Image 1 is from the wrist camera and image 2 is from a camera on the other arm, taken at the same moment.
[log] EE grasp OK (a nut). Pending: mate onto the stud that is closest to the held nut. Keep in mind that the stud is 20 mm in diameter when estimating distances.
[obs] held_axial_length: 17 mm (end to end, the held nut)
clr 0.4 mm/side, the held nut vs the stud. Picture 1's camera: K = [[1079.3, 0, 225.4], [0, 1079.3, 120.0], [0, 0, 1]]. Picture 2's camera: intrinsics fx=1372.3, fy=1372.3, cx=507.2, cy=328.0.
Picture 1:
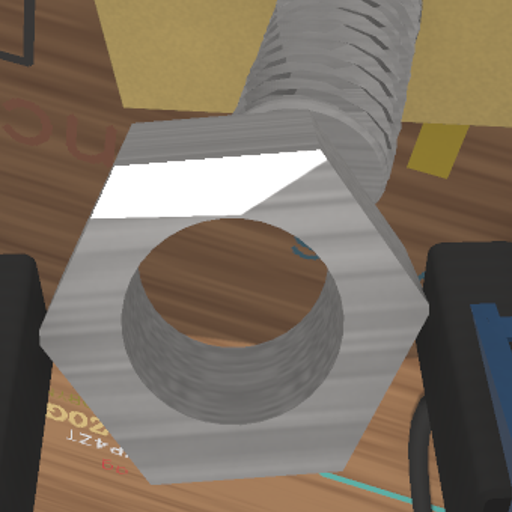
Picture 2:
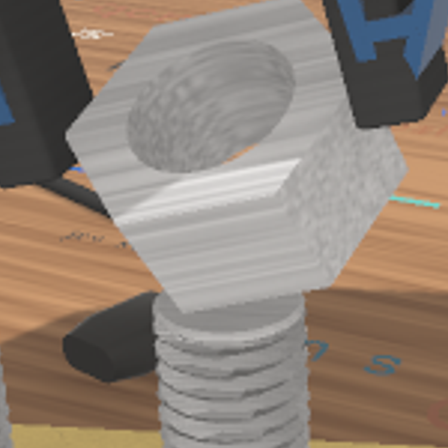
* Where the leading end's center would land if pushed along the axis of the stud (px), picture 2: x=271, y=298
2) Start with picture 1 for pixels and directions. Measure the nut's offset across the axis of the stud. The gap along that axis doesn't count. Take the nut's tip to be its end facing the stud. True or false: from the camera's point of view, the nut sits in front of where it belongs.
False
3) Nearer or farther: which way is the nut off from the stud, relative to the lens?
Farther
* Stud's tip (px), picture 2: x=229, y=299
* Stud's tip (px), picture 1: x=304, y=168
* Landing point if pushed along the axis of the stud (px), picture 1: x=261, y=172
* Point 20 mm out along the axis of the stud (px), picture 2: x=221, y=152
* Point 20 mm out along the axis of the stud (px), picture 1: x=265, y=301
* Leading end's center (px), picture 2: x=267, y=199
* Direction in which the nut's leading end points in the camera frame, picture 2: [0.25, 0.56, 0.79]
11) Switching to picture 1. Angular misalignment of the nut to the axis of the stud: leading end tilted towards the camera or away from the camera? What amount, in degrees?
31 degrees away
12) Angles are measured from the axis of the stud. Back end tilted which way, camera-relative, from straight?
Toward the camera.
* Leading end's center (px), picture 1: x=233, y=259
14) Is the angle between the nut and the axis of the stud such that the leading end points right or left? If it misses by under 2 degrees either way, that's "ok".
Left
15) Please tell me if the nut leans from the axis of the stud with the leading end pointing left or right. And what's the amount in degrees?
7 degrees left
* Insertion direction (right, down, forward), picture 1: [0.25, -0.65, 0.72]
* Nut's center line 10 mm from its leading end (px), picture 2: x=234, y=145
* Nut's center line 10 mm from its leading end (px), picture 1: x=232, y=294
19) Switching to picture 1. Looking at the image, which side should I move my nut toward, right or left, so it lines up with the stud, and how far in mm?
Right, 5 mm
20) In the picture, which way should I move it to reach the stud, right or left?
right
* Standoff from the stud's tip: 14 mm
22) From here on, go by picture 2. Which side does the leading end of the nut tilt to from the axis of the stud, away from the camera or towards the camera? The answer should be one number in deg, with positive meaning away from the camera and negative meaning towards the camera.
24
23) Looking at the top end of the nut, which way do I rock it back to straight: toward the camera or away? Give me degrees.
Away from the camera, 24°
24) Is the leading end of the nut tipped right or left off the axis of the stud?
Right
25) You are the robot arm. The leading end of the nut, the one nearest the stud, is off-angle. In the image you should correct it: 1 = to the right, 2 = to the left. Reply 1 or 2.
2
